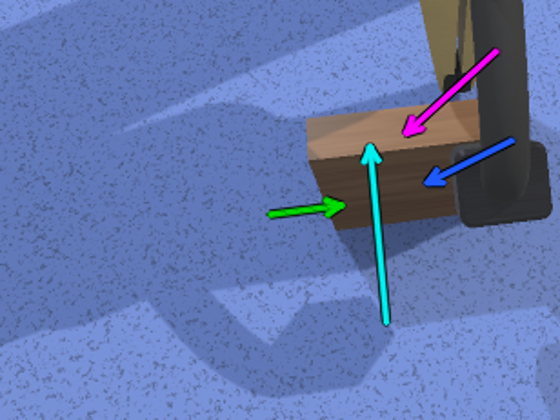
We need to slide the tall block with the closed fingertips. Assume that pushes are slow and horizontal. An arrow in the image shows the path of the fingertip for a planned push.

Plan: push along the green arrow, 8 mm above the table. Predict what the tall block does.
It slides along with almost no turn.

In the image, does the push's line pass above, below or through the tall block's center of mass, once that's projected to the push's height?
Through it

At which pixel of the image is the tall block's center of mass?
(406, 169)
